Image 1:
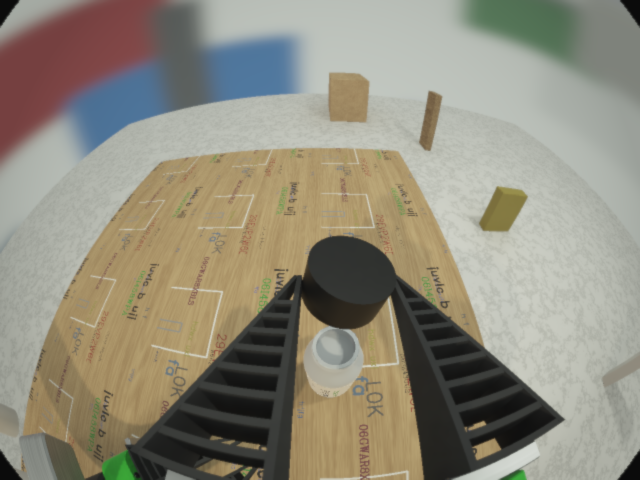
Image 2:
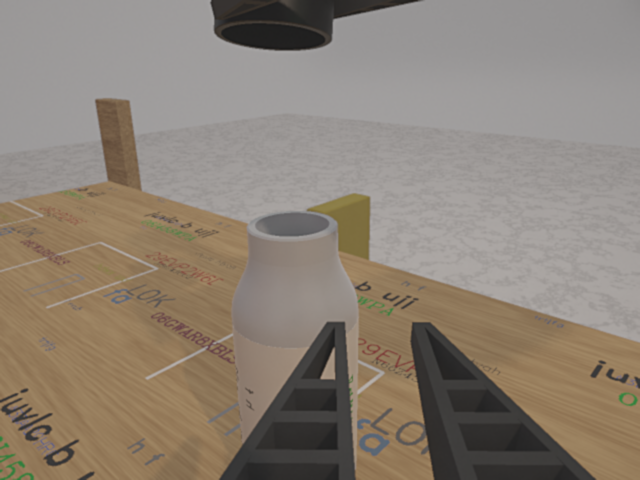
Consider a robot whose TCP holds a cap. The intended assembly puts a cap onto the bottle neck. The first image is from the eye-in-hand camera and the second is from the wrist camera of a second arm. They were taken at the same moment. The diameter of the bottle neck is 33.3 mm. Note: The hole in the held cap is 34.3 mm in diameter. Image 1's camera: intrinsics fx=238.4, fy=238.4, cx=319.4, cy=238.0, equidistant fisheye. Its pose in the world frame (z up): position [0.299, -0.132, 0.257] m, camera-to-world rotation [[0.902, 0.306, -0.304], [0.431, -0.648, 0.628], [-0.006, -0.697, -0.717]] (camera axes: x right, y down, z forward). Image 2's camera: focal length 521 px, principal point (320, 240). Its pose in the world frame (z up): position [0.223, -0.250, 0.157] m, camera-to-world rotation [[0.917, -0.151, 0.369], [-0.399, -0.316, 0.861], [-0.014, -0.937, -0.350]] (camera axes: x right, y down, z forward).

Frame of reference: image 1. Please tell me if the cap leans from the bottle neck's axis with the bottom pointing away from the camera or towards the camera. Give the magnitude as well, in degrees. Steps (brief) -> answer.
Bottom at (341, 293)
10 mm back along its center line: (347, 280)
If it were straight, that would be at (343, 282)
The difference has a component of 2.6 px away from the camera
At about 1.86 px/mm, that's 2.6 / 1.86 = 1.4 mm
Its top leans asin(1.4 / 10) = 8° that way, so its bottom points towards the camera
Answer: Towards, 8°
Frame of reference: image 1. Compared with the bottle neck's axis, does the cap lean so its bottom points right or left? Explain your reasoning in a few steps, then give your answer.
Bottom at (341, 293)
10 mm back along its center line: (347, 280)
If it were straight, that would be at (343, 282)
The difference has a component of 4.1 px right
At about 2.26 px/mm, that's 4.1 / 2.26 = 1.8 mm
Its top leans asin(1.8 / 10) = 10° that way, so its bottom points left
Answer: Left
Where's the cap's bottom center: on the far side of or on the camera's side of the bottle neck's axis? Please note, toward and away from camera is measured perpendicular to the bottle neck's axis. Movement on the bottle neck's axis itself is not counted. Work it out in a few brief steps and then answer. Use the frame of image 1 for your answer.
Image 1: bottom at (341, 293), bottle neck at (335, 346)
Image 2: bottom at (273, 37), bottle neck at (292, 223)
Let g be the gap along the axis, d the offset away from image 1's camera, and s the offset to the right in image 1
s ≈ -1.3 mm
In image 1 it looks 25.0 mm out along the axis: 0.32 g + 0.95 d + 0.01 s = 25.0
In image 2 it looks 61.4 mm out along the axis: 0.95 g + 0.26 d + 0.19 s = 61.4
Solving: g = 63.5 mm, d = 4.9 mm
Answer: Far side
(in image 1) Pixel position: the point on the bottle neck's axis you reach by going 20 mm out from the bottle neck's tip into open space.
(337, 336)
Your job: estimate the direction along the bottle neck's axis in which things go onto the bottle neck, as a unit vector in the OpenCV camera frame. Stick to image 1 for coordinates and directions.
[0.01, 0.70, 0.72]
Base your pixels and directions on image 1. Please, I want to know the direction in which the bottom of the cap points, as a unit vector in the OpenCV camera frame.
[-0.20, 0.75, 0.63]
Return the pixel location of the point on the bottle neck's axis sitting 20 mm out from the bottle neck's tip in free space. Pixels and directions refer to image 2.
(290, 170)
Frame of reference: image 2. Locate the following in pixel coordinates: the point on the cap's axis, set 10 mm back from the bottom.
(274, 5)
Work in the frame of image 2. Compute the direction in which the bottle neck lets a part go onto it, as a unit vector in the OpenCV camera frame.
[0.01, 0.94, 0.35]
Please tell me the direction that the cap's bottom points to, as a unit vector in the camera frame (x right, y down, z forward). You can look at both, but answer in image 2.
[-0.04, 0.99, 0.13]
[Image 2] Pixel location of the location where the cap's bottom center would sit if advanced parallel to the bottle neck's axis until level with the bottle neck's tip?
(281, 221)
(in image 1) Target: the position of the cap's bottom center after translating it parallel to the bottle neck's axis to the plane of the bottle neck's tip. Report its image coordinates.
(335, 339)
